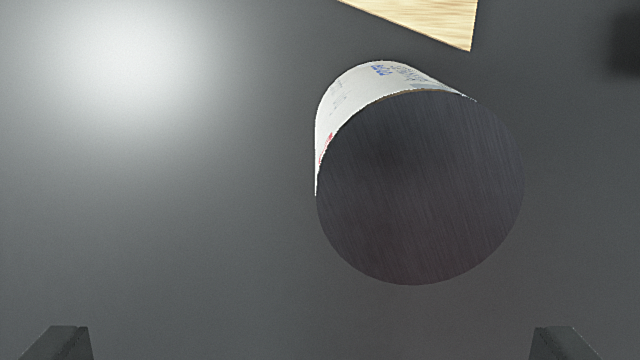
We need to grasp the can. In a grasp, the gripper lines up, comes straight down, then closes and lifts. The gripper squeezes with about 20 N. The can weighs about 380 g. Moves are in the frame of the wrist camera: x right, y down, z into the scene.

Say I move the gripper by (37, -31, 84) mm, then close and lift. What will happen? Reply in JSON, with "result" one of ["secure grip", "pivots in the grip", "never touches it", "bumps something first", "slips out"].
{"result": "secure grip"}

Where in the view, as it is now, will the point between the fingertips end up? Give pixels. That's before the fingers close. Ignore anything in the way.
(408, 194)

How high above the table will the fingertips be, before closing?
90 mm

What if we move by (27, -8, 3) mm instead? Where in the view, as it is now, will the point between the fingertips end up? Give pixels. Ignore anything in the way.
(433, 309)
